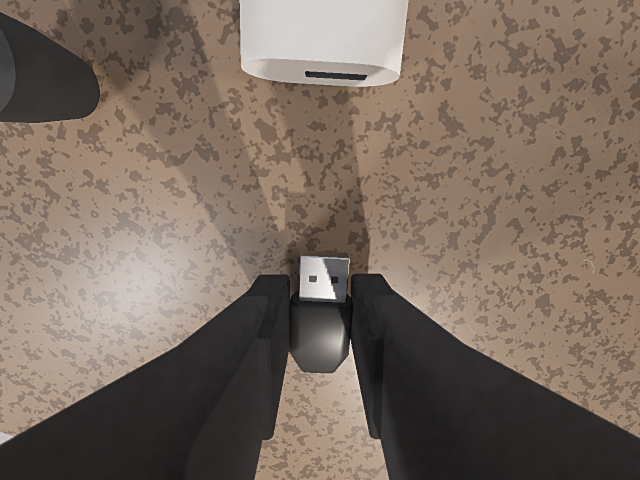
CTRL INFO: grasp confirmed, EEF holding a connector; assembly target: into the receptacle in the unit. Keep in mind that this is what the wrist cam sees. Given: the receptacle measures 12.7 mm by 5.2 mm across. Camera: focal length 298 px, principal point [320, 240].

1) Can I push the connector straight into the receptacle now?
Yes. It's lined up and straight, so slide it straight in.

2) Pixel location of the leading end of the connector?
[324, 254]

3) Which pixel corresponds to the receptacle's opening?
[335, 76]

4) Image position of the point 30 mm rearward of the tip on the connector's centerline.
[318, 357]

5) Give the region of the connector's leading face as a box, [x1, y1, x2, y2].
[299, 250, 350, 258]

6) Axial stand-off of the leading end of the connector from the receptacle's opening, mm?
39.3 mm

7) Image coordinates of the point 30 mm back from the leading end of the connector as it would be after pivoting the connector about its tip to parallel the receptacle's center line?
[318, 357]

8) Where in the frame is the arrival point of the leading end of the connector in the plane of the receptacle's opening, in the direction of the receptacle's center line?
[336, 75]
